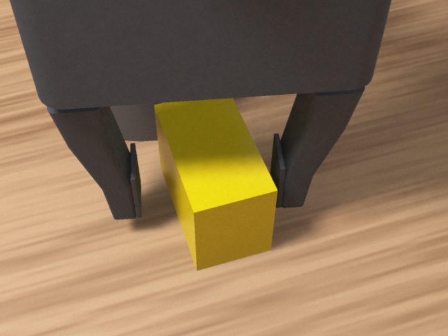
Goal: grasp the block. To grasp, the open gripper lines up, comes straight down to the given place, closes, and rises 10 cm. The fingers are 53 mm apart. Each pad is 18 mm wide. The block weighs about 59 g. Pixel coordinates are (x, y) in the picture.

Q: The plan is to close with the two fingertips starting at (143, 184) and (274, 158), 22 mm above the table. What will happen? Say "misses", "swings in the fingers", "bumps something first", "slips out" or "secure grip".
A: secure grip
